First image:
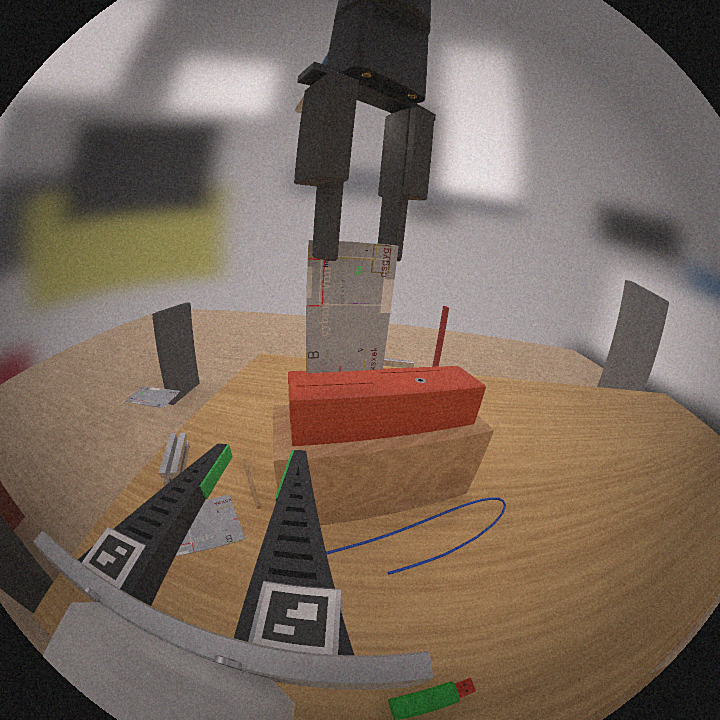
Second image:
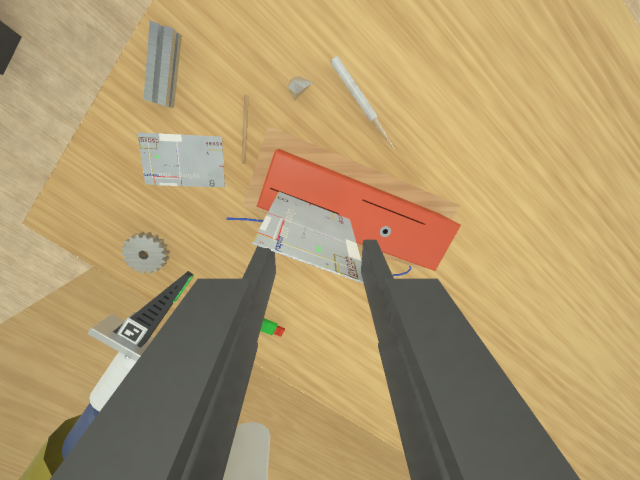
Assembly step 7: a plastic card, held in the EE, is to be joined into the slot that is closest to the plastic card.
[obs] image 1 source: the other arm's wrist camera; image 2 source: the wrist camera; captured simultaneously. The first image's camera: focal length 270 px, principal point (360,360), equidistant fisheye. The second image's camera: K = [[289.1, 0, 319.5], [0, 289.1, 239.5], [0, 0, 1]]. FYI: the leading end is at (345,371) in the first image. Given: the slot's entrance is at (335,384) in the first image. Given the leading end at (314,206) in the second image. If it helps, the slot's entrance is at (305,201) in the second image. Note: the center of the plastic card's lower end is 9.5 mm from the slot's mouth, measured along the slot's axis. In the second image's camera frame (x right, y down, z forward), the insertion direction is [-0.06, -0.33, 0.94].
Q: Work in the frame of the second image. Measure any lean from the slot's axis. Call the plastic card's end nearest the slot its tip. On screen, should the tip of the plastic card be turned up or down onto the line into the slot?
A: down

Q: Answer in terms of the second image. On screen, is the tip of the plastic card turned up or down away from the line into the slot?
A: up

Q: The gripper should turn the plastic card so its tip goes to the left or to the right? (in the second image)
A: So the tip goes to the left.

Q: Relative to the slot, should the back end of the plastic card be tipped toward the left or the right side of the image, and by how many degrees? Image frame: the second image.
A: Toward the right side, 4 degrees

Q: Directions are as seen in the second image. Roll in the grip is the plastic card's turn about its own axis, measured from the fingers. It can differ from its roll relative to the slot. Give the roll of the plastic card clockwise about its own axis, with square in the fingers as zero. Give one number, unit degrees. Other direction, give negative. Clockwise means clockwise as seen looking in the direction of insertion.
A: 22

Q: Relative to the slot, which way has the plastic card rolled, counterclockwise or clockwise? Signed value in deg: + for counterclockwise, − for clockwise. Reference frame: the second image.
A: 0
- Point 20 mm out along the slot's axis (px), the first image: (337,357)
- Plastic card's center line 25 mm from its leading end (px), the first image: (347,337)
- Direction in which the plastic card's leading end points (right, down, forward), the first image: [-0.08, 0.89, 0.46]
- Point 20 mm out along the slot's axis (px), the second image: (305,207)
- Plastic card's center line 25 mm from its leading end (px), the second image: (314,217)
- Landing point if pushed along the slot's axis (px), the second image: (314,203)
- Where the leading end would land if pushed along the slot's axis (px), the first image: (344,383)
